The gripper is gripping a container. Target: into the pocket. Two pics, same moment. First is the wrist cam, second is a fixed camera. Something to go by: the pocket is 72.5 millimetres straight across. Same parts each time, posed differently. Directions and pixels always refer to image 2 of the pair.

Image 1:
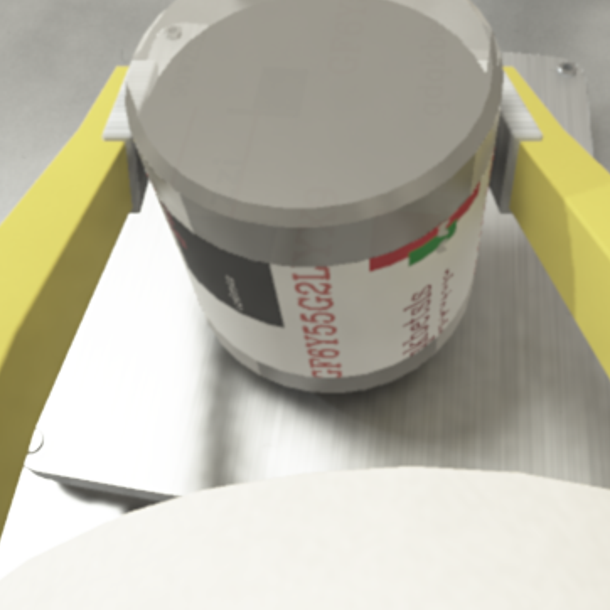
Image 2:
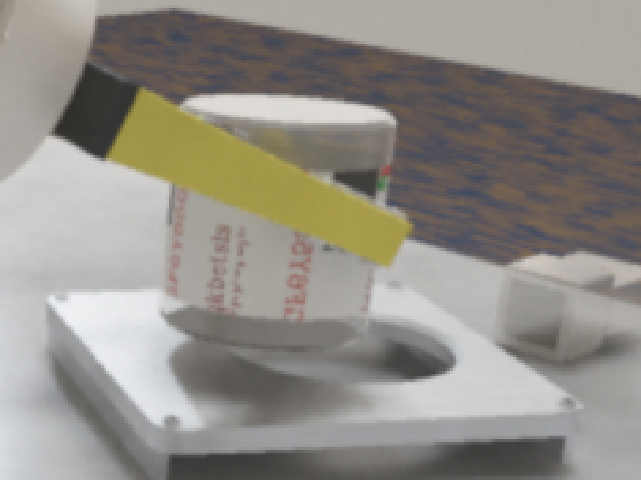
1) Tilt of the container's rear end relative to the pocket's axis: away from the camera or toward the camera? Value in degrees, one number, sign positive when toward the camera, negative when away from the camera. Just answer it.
-4

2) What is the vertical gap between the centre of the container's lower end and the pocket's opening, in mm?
7.6 mm

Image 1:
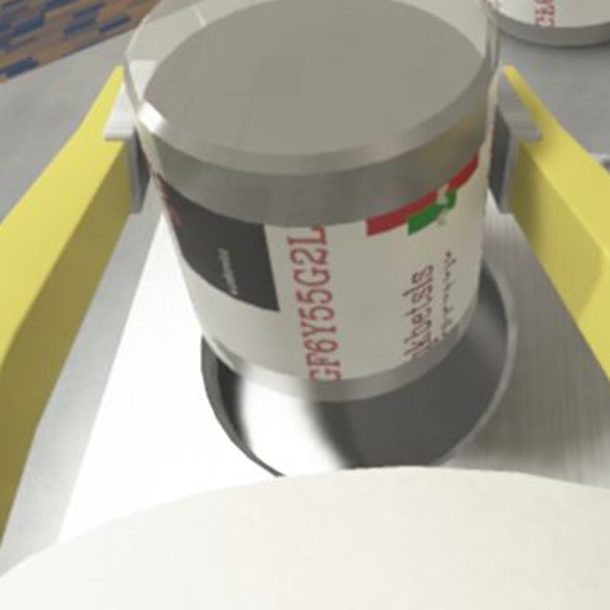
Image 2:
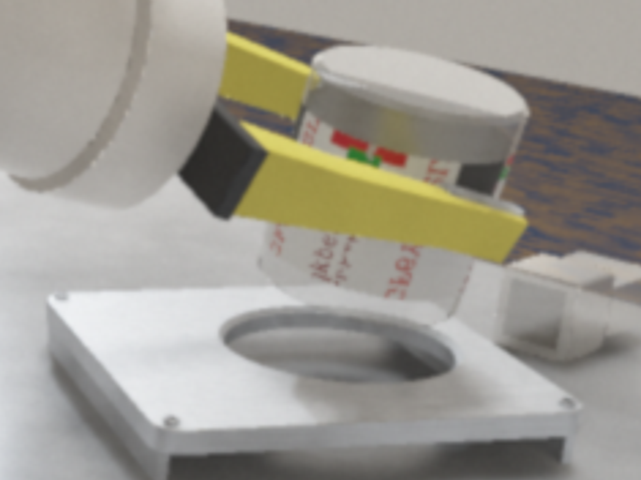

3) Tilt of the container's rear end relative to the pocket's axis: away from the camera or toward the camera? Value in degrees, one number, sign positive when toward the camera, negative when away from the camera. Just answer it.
5

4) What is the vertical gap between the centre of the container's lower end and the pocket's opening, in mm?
18.6 mm
